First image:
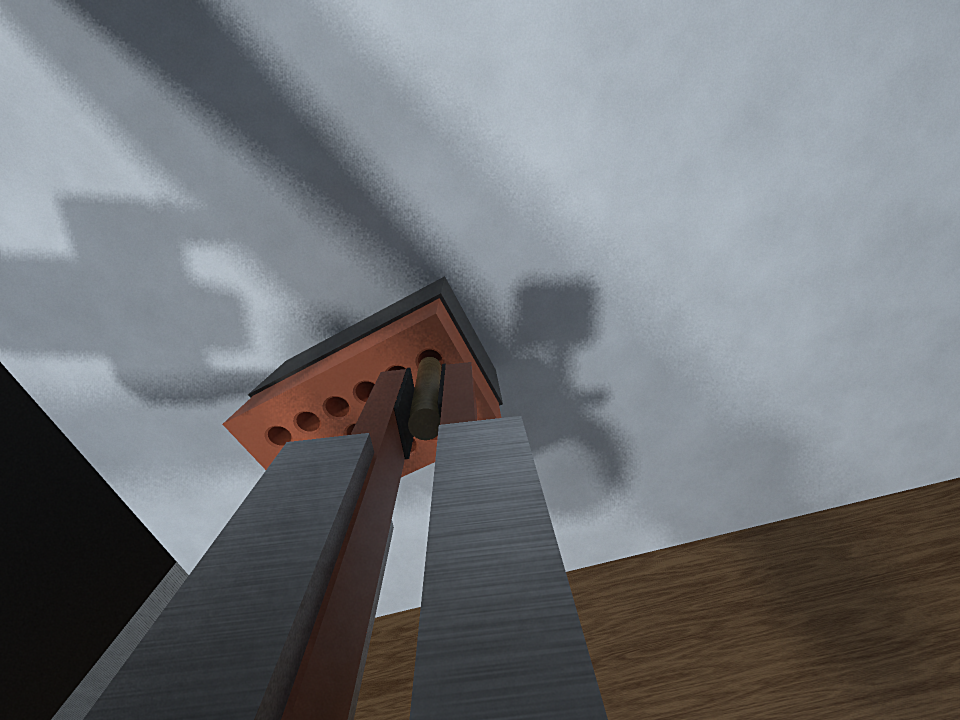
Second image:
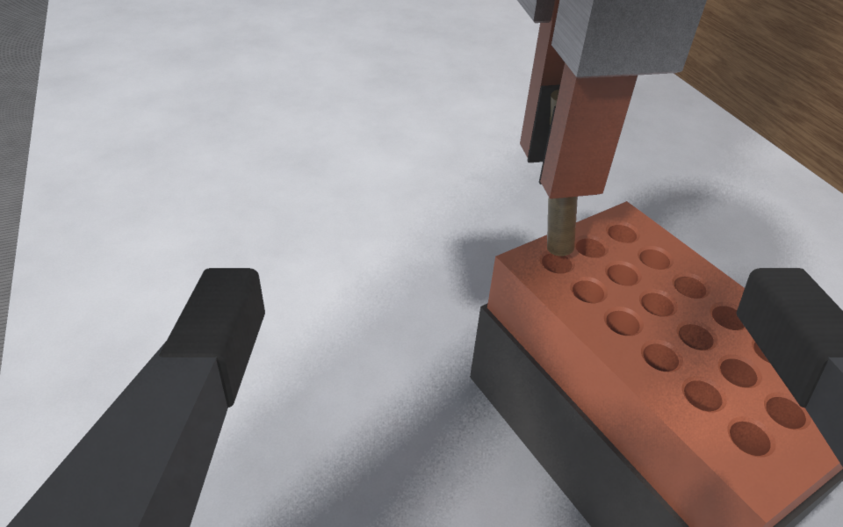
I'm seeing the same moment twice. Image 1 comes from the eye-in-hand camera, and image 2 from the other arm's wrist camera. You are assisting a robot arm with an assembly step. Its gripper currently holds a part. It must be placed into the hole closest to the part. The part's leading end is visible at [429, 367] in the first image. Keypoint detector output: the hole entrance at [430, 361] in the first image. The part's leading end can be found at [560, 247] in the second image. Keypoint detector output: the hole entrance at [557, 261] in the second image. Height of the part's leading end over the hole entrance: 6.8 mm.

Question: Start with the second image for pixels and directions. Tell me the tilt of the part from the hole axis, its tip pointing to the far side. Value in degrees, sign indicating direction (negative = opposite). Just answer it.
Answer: 0
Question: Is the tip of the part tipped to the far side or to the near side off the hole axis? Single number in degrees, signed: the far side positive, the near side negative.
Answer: 0
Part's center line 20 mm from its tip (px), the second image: [562, 204]
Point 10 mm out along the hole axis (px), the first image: [428, 370]
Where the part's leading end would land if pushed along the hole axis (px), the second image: [557, 260]
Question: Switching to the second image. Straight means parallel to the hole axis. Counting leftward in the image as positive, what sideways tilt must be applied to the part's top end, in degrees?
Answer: -9°
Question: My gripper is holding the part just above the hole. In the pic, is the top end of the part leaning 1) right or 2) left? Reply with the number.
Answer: 2
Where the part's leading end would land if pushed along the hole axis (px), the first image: [430, 361]
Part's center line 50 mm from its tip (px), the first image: [426, 409]
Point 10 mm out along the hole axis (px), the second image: [562, 241]
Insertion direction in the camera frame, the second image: [-0.04, 0.73, 0.69]
